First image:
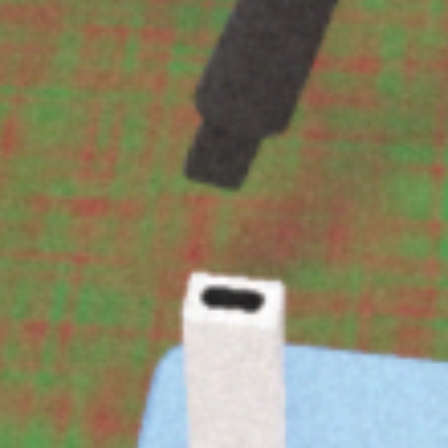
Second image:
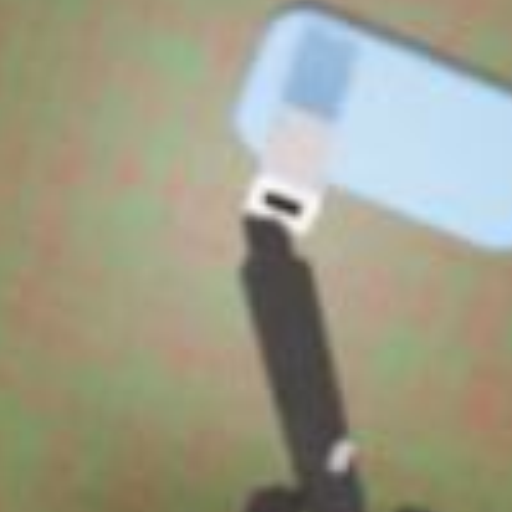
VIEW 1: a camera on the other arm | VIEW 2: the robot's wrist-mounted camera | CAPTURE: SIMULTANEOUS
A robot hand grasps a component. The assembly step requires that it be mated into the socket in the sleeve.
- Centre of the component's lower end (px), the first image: [212, 175]
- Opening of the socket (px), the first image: [232, 298]
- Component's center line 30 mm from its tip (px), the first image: [281, 15]
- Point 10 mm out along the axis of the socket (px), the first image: [230, 244]
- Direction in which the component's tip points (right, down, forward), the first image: [-0.23, 0.61, 0.76]
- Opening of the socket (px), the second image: [282, 204]
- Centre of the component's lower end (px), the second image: [264, 222]
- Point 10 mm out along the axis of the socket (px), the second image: [276, 228]
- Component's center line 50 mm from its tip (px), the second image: [316, 435]
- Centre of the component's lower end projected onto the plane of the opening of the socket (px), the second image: [276, 179]
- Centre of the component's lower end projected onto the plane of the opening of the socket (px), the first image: [216, 272]
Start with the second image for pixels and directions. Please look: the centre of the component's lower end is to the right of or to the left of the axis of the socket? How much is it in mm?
Left, 2.1 mm
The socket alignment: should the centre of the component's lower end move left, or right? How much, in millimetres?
Right, 2.1 mm
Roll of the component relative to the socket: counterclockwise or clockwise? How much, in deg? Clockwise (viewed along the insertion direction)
Counterclockwise, 4°
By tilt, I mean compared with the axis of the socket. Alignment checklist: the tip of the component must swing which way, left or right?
right
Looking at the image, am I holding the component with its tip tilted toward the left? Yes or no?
Yes
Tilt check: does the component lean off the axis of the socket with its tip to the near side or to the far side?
Near side
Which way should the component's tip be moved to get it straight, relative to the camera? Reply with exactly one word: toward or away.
away
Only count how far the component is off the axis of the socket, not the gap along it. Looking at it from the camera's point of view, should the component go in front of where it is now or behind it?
behind
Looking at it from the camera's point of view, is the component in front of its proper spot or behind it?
front
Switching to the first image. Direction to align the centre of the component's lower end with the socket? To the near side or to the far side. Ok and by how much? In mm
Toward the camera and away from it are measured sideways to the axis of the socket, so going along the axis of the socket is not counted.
Near side, 4.2 mm
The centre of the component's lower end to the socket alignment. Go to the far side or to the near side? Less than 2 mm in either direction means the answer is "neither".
Near side
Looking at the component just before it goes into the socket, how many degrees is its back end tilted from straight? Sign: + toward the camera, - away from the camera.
+7°
